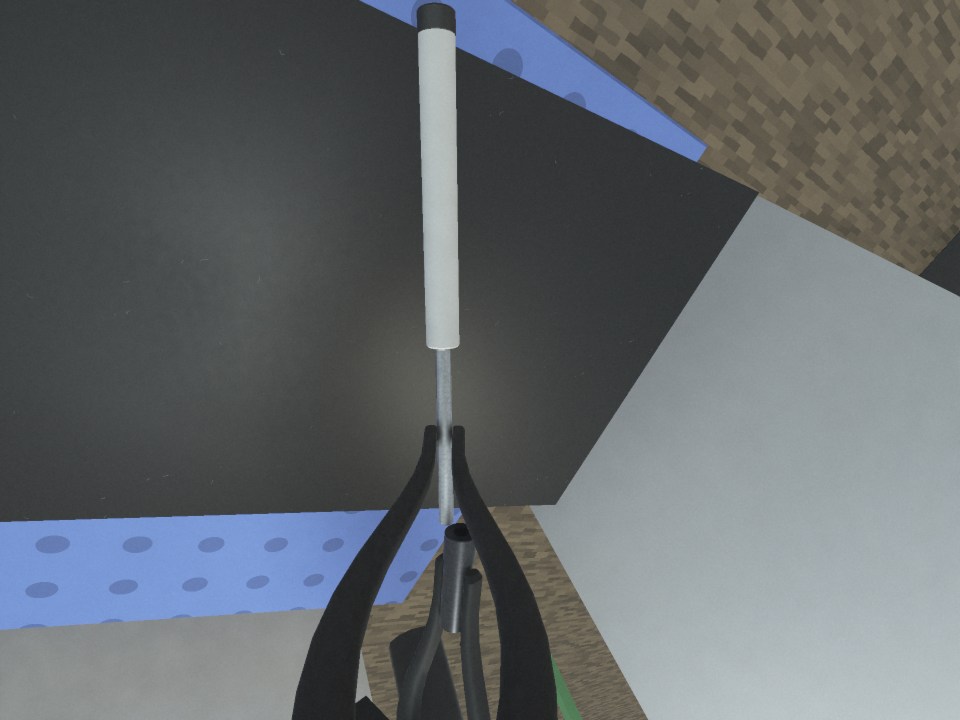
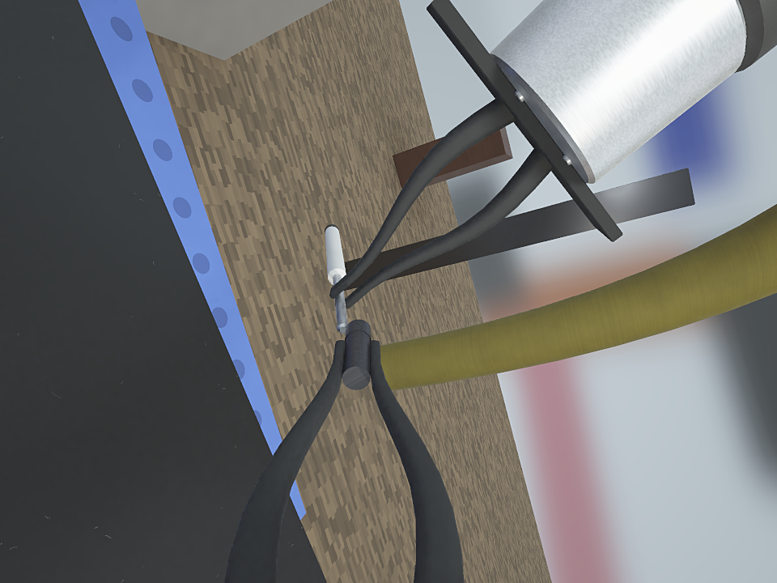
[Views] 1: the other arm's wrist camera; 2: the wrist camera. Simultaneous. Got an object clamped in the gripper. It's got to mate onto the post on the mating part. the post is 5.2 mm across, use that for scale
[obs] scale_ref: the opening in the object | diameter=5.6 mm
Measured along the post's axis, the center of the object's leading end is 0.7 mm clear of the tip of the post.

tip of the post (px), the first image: x=446, y=523
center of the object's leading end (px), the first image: x=461, y=531
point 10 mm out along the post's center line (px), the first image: x=446, y=548
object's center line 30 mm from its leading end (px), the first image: x=454, y=603
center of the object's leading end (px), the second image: x=358, y=330
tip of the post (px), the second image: x=343, y=329
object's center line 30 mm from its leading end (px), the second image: x=356, y=366
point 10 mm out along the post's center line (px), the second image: x=344, y=340
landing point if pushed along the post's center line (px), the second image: x=358, y=329
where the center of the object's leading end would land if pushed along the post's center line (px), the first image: x=461, y=530
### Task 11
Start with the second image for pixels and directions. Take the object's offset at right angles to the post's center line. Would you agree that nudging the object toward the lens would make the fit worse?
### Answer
No
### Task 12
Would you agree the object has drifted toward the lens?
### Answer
No
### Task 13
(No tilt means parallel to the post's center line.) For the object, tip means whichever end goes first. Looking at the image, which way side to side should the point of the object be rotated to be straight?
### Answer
Left
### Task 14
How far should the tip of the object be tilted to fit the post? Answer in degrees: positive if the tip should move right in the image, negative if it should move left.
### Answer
-6.1°
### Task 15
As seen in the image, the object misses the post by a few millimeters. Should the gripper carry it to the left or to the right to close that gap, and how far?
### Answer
To the left, 7 mm
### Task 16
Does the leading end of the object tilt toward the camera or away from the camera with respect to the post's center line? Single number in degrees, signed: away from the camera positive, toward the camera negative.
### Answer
1.5
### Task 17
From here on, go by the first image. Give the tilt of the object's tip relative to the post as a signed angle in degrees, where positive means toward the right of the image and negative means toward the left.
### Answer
+4.9°
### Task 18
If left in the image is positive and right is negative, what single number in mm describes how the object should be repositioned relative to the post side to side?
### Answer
+5 mm
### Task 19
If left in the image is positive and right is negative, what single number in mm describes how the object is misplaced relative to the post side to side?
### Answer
-5 mm
